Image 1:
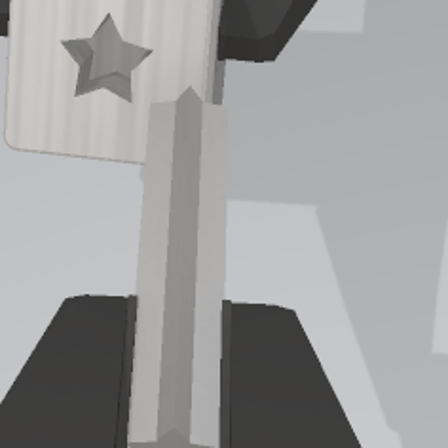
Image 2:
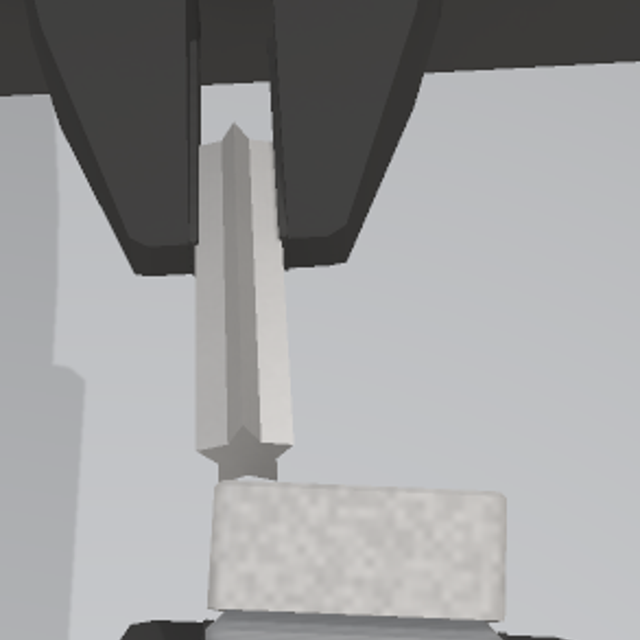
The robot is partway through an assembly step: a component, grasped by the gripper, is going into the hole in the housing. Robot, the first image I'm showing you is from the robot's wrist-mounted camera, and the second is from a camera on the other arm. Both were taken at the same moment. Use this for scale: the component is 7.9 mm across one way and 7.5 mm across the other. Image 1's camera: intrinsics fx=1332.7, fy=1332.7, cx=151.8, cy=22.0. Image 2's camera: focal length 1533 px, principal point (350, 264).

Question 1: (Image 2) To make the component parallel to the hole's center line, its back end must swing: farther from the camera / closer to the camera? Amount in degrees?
Closer, 32°

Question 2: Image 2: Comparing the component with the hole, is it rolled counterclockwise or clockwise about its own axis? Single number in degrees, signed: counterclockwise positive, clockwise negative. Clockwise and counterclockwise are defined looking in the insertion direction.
0

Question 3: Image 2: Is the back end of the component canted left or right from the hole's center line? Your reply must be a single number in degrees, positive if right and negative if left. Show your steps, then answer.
Leading end at (245, 457)
30 mm back along its center line: (238, 207)
If it were straight, that would be at (265, 107)
The difference has a component of 29.4 px left
At about 11.06 px/mm, that's 29.4 / 11.06 = 2.7 mm
Its back end leans asin(2.7 / 30) = 5° that way, so its leading end points right
Final answer: -5

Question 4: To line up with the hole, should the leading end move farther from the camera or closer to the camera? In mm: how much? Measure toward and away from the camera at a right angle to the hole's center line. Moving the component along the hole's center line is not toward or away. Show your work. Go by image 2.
Image 2: leading end at (245, 457), hole at (360, 498)
Image 1: leading end at (188, 114), hole at (105, 61)
Let g be the gap along the axis, d the offset away from image 2's camera, and s the offset to the right in image 2
s ≈ -9.3 mm
In image 2 it looks 2.9 mm out along the axis: 1.0 g - 0.09 d = 2.9
In image 1 it looks -1.5 mm out along the axis: 0.28 g + 0.76 d + 0.59 s = -1.5
Solving: g = 3.3 mm, d = 4.0 mm
Final answer: Closer, 4.0 mm

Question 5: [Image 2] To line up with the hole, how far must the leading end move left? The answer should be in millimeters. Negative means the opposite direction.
-9.3

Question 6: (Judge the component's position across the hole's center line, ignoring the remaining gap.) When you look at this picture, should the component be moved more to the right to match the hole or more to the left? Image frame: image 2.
right
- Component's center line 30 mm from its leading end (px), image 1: (176, 370)
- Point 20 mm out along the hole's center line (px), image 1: (65, 107)
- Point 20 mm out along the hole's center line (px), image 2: (370, 250)
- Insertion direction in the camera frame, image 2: [-0.04, 0.97, -0.24]
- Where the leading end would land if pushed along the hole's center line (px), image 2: (243, 497)
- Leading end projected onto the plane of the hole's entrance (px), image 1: (192, 106)

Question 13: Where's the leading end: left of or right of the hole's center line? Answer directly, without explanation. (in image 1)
Right
